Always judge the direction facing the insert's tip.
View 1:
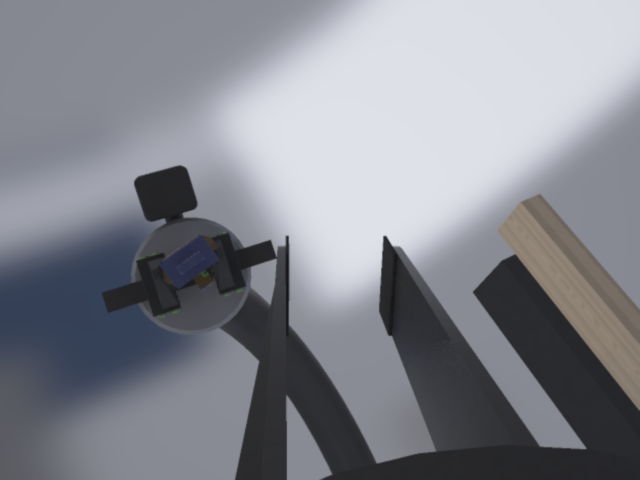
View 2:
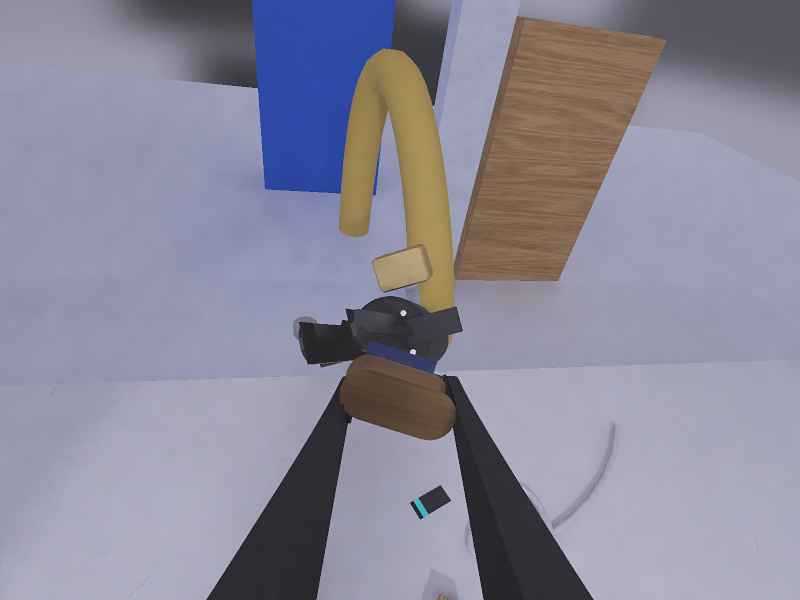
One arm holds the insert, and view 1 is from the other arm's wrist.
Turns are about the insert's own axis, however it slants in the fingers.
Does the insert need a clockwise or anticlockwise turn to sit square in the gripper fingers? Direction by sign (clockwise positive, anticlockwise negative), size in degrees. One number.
18

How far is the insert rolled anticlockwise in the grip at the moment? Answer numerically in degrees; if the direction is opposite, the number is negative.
18

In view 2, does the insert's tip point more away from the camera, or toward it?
away
